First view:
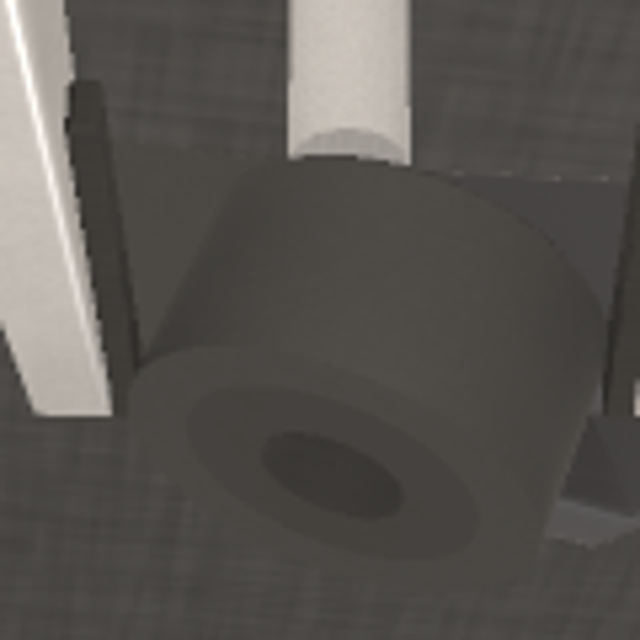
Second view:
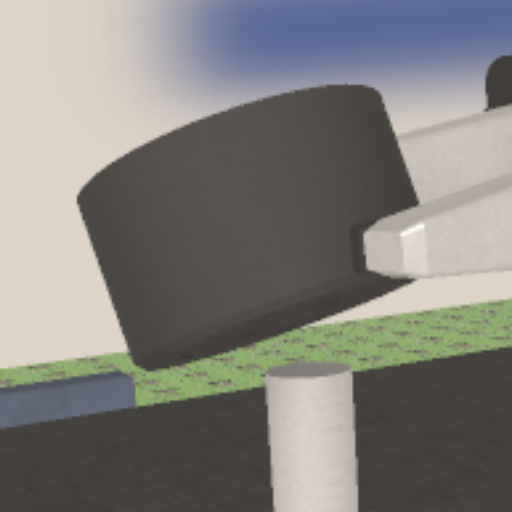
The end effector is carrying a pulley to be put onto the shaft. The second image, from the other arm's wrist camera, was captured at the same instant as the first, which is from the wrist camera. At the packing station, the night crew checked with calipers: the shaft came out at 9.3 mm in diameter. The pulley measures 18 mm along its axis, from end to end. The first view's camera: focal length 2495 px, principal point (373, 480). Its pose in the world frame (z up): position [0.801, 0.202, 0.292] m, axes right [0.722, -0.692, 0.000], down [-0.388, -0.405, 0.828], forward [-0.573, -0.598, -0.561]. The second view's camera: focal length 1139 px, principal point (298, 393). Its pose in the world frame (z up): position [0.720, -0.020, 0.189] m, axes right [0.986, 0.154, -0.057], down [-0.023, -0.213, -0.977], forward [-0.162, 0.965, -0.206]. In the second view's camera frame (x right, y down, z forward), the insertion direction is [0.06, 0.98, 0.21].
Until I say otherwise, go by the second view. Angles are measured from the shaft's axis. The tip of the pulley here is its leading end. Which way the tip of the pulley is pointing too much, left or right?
It points too much to the right.
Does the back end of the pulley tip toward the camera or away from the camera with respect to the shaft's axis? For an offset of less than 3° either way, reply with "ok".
Away
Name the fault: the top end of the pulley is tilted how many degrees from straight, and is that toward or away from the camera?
13 degrees away from the camera
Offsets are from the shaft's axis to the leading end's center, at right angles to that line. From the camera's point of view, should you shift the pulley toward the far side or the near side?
The far side
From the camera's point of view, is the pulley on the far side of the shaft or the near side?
The near side
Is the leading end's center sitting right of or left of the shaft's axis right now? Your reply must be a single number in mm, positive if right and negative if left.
-1.7
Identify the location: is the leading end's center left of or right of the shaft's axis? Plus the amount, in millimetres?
Left, 1.7 mm
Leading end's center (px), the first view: (411, 284)
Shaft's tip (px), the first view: (348, 170)
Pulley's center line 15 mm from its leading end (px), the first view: (344, 446)
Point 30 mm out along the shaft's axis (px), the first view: (346, 499)
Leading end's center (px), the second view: (289, 320)
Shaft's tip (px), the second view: (308, 369)
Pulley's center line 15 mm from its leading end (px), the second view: (239, 179)
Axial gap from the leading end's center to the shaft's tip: 6.5 mm
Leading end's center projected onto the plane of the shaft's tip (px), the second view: (293, 383)
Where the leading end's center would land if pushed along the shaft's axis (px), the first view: (410, 218)
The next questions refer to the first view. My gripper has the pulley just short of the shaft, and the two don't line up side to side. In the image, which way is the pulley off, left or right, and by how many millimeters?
Right, 4.8 mm
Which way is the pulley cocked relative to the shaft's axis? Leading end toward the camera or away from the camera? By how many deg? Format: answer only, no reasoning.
Toward, 6°
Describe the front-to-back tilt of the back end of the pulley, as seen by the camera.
Leaning away from the camera
